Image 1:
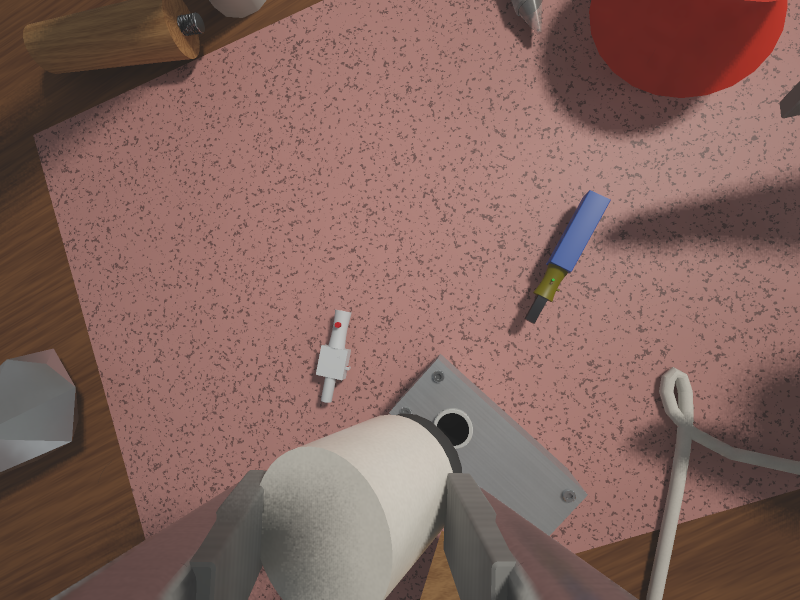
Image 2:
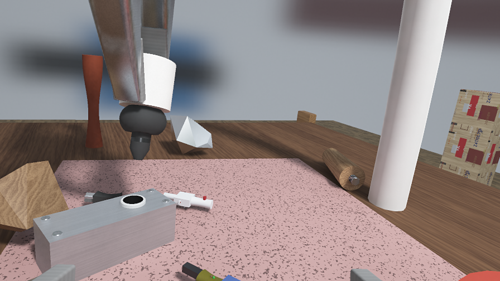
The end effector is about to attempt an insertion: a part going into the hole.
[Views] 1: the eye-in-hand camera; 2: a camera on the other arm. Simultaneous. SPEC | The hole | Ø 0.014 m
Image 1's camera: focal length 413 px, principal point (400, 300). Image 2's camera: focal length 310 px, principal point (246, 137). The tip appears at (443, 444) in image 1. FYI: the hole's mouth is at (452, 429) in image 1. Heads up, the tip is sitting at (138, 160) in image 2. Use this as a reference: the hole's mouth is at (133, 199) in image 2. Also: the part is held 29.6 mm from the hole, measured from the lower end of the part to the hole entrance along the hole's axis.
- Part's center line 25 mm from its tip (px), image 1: (414, 465)
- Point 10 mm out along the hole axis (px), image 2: (133, 186)
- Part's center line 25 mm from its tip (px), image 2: (142, 125)
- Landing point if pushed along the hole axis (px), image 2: (137, 198)
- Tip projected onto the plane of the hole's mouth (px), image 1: (445, 424)
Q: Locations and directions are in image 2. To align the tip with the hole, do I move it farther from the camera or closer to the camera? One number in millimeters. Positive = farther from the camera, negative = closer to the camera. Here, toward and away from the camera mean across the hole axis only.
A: -2.3
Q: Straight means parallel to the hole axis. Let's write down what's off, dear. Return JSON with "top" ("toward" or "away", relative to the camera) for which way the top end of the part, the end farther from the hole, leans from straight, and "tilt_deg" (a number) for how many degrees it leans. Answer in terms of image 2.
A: {"top": "away", "tilt_deg": 18.2}
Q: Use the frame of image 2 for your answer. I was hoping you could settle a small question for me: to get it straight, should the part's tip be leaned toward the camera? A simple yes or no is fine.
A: No
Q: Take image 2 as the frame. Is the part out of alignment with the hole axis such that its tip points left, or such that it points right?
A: Left
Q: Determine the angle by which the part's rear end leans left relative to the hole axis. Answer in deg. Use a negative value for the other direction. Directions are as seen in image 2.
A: -6.6
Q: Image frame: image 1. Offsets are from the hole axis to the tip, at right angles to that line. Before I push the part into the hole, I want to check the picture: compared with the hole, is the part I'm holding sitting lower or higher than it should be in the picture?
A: higher
